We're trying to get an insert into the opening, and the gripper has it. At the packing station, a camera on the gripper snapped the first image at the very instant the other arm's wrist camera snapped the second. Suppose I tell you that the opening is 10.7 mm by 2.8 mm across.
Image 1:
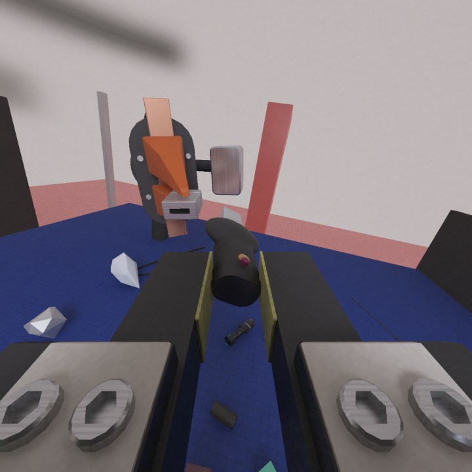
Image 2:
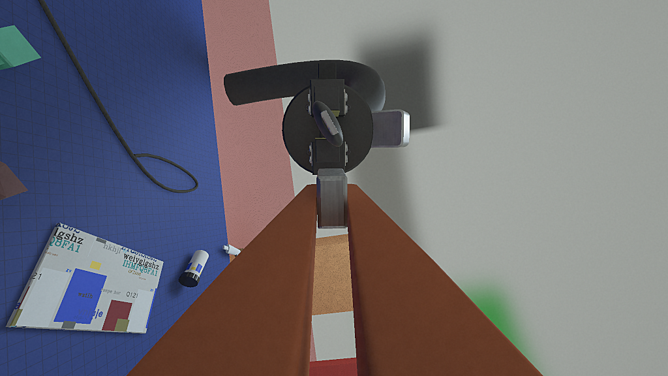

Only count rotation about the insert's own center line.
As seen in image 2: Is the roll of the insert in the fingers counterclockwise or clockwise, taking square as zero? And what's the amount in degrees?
29 degrees counterclockwise
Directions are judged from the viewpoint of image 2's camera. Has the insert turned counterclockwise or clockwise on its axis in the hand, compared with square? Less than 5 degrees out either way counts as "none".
counterclockwise
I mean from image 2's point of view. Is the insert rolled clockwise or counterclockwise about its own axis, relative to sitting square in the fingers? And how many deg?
29 degrees counterclockwise
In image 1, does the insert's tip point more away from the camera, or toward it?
away
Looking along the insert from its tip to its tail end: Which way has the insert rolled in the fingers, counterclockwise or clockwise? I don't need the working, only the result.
counterclockwise
